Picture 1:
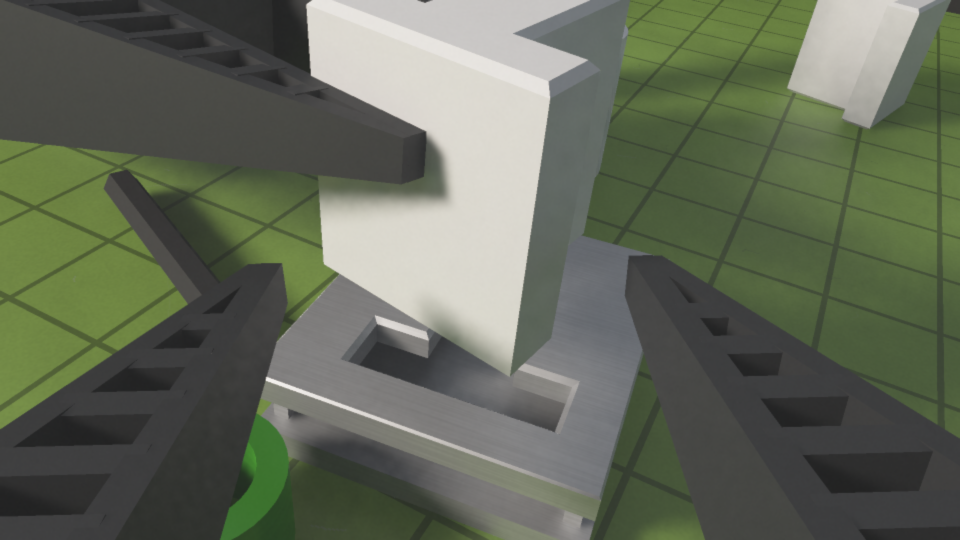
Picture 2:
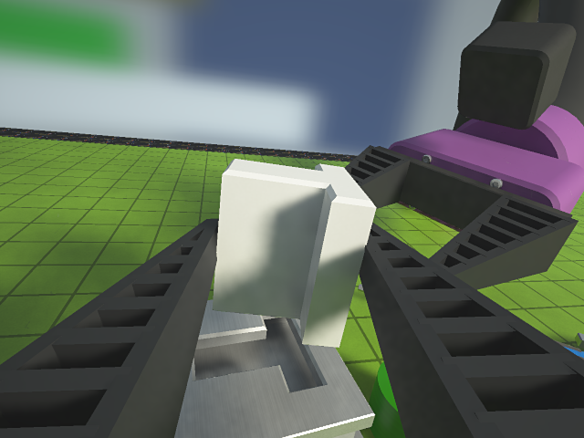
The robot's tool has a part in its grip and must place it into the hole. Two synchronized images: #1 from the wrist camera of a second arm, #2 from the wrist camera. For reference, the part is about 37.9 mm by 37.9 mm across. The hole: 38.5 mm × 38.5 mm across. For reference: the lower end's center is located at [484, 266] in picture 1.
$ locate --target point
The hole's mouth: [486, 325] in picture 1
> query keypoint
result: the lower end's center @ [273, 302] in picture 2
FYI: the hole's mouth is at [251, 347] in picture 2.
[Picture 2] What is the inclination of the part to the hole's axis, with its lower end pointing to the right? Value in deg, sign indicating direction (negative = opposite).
-2
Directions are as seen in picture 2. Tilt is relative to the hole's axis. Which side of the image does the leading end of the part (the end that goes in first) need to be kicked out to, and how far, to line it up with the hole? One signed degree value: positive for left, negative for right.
-2°
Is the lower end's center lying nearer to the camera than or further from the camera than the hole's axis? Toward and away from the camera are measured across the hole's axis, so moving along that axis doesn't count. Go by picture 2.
Further
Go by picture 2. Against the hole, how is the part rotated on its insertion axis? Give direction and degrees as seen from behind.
Clockwise 17°
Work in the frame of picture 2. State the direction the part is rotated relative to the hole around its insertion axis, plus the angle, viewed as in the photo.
clockwise, 17°
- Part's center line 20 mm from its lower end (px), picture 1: [494, 164]
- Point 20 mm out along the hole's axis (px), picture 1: [497, 238]
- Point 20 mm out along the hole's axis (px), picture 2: [255, 300]
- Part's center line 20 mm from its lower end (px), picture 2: [282, 250]
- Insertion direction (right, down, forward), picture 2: [-0.12, 0.92, 0.38]
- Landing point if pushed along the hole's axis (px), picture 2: [268, 344]
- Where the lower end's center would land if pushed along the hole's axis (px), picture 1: [475, 345]
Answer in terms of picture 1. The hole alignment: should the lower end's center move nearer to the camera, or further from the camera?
Further
